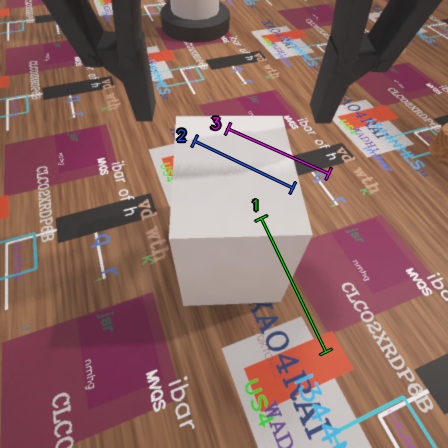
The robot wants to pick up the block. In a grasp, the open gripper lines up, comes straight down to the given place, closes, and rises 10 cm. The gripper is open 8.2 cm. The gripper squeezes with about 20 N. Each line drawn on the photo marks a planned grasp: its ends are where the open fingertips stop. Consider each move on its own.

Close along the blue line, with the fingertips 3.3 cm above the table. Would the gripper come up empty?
Yes.

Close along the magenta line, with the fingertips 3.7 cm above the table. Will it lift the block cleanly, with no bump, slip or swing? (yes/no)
no

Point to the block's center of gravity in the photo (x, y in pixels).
[231, 214]
